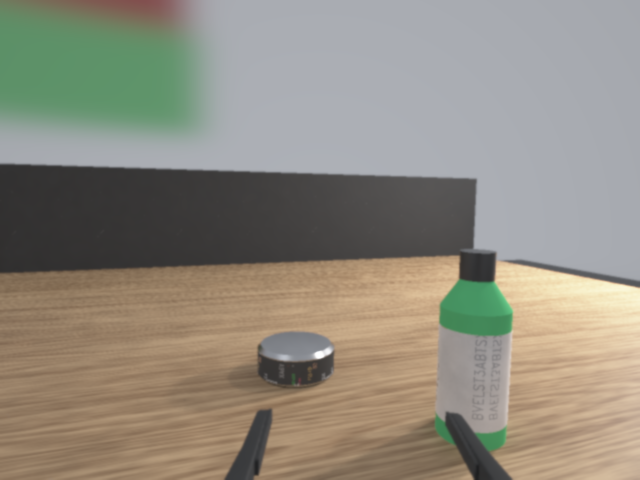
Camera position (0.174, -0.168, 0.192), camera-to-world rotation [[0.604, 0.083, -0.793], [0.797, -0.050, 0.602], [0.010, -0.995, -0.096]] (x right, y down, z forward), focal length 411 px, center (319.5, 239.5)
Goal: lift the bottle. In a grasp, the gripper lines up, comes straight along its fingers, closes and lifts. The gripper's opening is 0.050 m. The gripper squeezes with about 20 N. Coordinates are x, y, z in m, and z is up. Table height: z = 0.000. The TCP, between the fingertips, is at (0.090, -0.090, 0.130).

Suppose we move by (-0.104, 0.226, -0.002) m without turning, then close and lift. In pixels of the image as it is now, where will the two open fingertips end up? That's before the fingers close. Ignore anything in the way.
(445, 279) and (506, 280)

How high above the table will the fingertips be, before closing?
0.128 m

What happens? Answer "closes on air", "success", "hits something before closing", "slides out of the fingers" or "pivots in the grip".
success

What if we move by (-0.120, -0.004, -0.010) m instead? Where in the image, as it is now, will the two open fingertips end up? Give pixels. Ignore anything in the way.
(148, 338) and (243, 340)

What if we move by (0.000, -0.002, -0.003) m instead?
(265, 427) and (439, 430)
